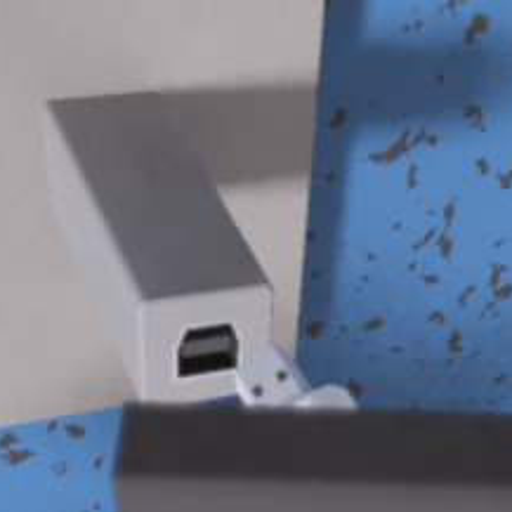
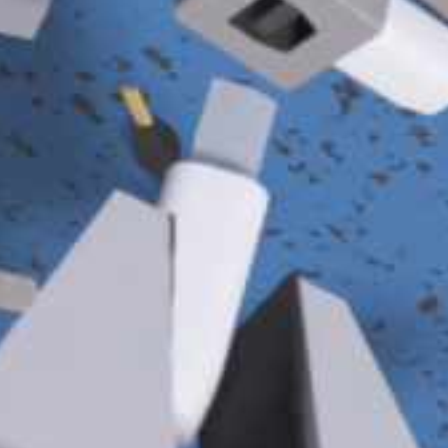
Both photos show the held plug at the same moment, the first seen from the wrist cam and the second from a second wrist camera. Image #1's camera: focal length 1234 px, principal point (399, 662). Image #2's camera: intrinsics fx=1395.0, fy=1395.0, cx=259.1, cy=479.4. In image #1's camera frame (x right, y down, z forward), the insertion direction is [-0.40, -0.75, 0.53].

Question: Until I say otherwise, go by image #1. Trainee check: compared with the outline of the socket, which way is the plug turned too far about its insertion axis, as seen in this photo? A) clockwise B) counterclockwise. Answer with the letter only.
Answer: B
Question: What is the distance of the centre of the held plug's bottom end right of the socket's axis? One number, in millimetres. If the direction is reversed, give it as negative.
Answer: 5
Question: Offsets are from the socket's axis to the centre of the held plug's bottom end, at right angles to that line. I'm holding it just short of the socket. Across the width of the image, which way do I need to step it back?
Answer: To the left.
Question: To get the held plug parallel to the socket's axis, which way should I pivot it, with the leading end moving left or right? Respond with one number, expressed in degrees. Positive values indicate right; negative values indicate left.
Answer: 2
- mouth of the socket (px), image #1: (208, 350)
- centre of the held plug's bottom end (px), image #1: (264, 373)
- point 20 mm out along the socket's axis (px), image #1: (260, 451)
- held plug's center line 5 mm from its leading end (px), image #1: (279, 397)
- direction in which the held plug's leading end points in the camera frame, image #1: [-0.43, -0.74, 0.52]
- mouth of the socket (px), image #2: (275, 24)
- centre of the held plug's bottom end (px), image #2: (242, 105)
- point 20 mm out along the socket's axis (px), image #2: (232, 180)
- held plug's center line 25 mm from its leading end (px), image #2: (183, 307)
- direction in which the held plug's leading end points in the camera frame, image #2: [0.24, -0.92, 0.30]
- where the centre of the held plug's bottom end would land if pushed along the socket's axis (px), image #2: (257, 48)
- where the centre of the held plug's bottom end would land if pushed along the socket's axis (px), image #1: (244, 336)
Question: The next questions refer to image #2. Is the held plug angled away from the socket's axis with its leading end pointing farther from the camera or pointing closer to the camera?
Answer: closer
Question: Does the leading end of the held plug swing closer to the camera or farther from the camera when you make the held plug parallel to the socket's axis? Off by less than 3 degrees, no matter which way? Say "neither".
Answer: neither
